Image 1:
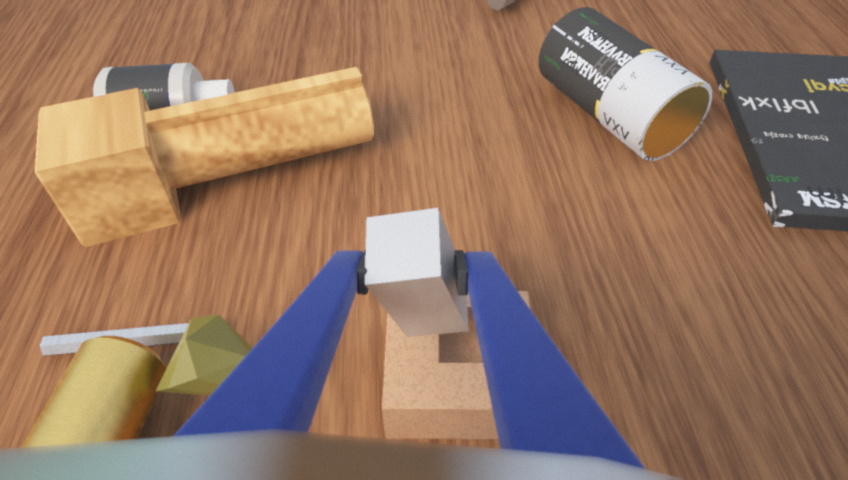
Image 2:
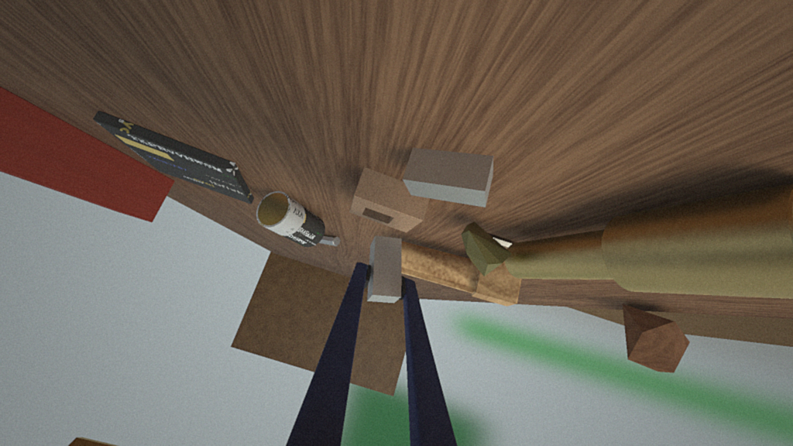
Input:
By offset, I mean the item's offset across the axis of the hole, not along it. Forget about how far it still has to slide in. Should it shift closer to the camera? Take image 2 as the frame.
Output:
Yes
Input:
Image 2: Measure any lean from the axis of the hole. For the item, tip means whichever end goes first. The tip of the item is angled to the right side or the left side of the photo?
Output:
It is angled to the left side.
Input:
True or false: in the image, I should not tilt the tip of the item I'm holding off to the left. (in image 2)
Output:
True
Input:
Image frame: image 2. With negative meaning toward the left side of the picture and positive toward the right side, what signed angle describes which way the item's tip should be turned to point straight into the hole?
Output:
+14°
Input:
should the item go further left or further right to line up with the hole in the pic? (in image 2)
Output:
further left
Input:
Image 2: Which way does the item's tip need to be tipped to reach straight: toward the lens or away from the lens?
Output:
Toward the lens, by 13°.
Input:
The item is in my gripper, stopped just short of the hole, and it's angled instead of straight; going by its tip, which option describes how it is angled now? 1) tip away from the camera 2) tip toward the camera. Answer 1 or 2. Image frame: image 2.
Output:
1
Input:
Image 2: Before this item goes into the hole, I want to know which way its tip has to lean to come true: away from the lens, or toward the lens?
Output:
Toward the lens
